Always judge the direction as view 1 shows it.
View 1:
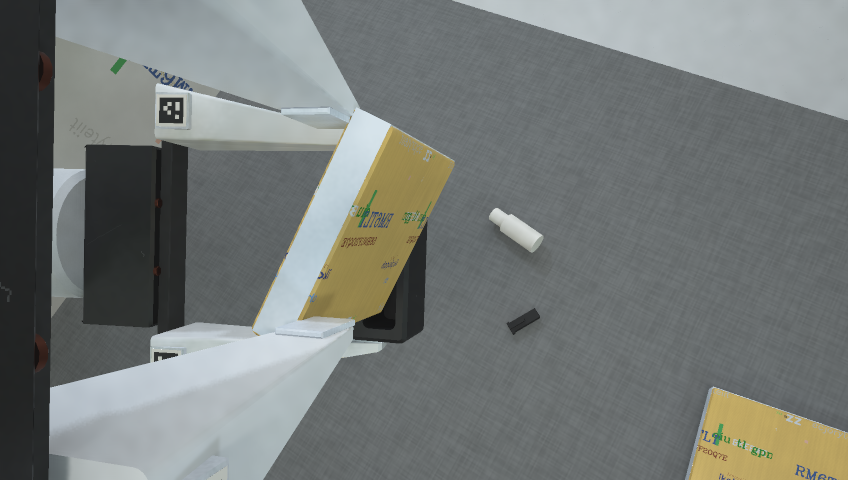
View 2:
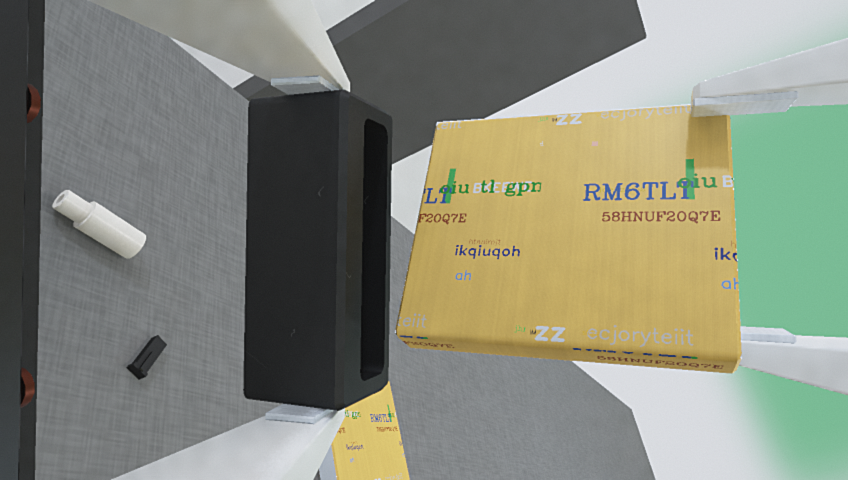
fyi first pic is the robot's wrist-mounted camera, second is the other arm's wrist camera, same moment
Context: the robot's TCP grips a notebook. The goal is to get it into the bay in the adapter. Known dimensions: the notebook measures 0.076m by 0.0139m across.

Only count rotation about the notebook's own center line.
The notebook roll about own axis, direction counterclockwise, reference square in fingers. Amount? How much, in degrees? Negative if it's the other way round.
-25.3
